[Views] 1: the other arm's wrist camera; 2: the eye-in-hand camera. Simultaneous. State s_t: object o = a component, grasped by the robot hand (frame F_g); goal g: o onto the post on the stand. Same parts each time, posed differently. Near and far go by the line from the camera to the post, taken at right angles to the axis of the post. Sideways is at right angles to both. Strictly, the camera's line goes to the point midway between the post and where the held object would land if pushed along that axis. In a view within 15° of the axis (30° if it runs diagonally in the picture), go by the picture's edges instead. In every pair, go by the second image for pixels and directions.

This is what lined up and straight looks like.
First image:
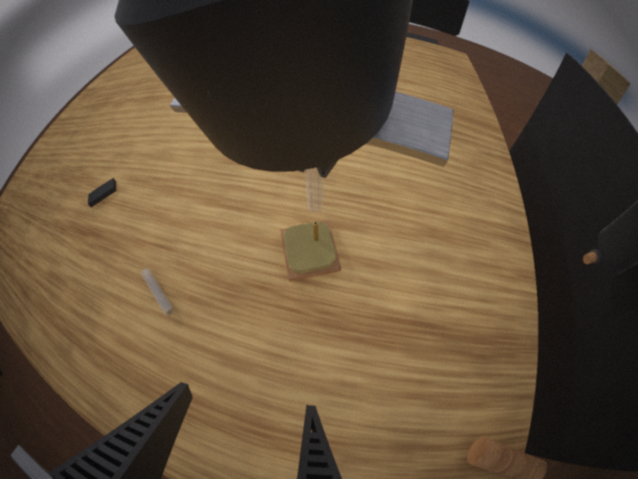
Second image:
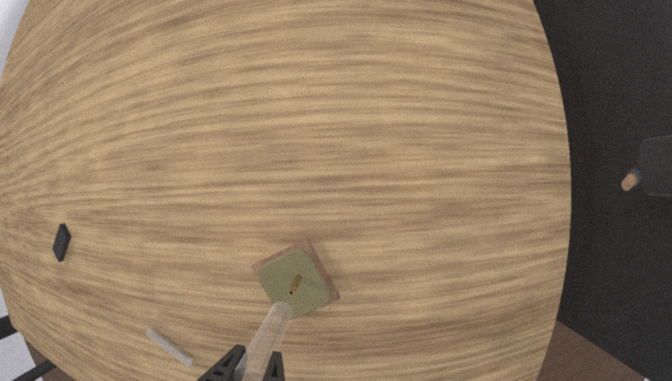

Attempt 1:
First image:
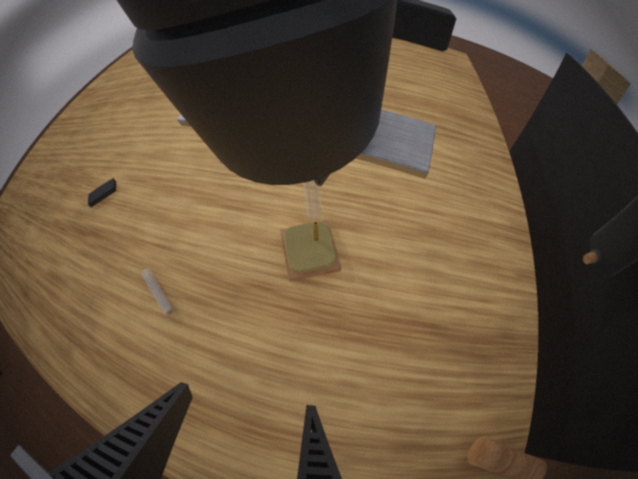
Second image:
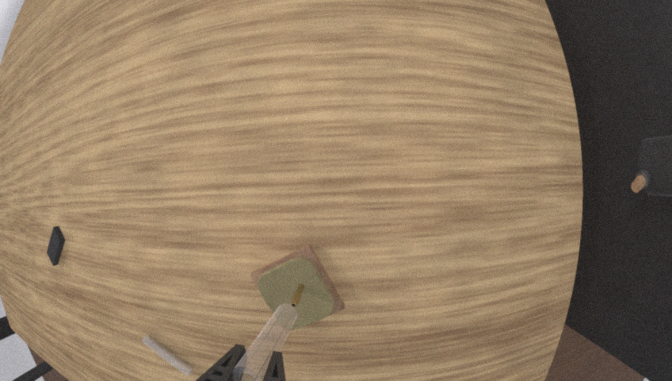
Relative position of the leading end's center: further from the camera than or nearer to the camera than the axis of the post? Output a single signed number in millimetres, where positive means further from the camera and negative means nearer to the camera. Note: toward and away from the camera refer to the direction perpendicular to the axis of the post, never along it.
-0.7
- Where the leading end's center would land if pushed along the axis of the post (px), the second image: [291, 303]
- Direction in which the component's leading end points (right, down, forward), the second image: [0.08, 0.01, 1.00]
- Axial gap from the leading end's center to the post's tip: 10.8 mm
